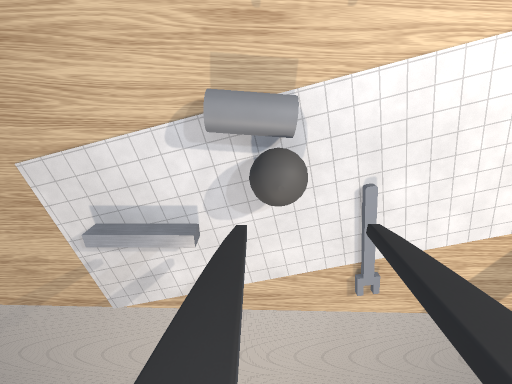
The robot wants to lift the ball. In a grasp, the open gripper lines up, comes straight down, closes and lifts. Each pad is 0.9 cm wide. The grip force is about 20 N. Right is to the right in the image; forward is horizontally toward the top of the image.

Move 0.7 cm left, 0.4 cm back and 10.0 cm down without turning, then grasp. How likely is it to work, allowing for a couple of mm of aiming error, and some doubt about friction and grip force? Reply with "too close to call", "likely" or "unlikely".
too close to call

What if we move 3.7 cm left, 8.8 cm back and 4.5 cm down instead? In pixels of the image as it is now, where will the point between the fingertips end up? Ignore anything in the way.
[250, 281]

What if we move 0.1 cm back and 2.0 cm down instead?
[301, 215]

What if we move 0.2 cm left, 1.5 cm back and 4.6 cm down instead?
[292, 214]

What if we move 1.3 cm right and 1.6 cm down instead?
[320, 216]

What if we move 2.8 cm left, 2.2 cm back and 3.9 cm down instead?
[261, 226]

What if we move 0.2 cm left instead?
[304, 229]

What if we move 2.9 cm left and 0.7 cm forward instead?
[261, 219]

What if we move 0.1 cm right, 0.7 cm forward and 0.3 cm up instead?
[310, 223]
